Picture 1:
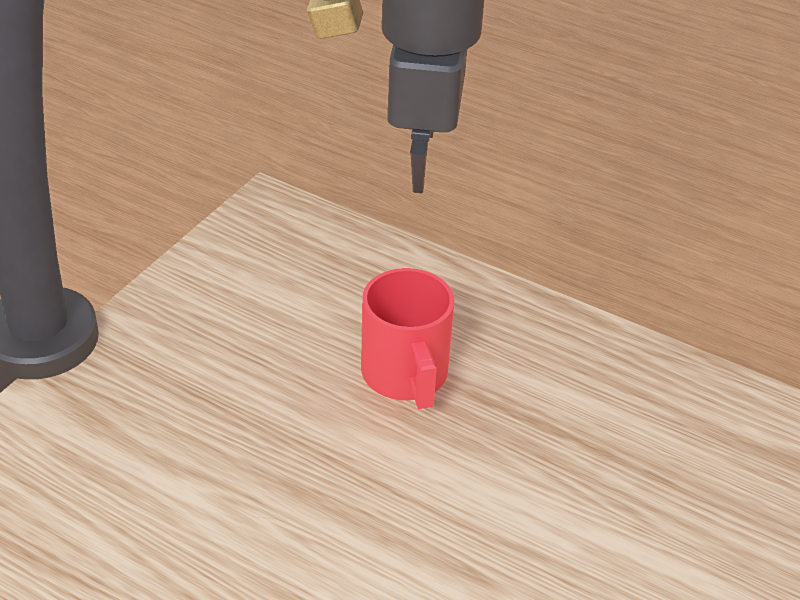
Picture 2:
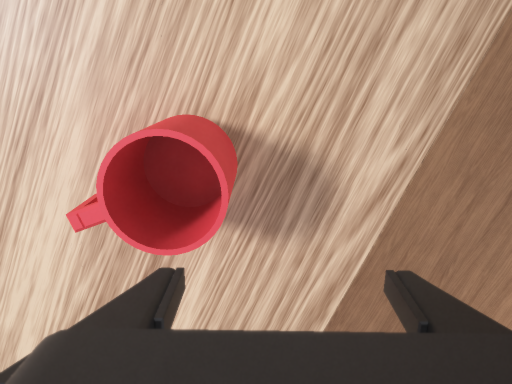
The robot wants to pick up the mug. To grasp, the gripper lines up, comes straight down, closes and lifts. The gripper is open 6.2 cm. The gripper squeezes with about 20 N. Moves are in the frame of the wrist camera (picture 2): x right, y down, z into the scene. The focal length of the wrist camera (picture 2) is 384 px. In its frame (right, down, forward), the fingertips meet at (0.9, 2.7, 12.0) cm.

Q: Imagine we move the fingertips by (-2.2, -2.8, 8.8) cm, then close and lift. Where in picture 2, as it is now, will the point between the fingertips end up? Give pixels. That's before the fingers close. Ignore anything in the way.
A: (232, 190)

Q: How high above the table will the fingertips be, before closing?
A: 6.7 cm

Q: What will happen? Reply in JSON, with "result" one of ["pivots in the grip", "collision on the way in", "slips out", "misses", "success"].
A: {"result": "success"}
